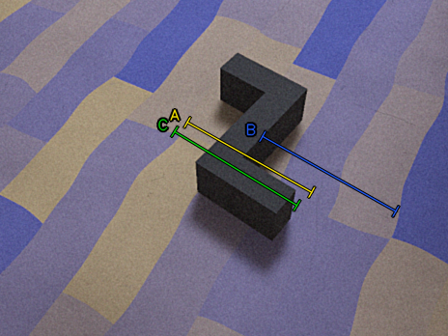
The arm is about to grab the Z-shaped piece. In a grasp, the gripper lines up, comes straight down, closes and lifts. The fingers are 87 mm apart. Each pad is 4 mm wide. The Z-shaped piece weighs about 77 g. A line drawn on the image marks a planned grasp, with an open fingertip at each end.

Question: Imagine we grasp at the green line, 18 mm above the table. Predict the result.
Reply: It's held firmly, and lifts cleanly.
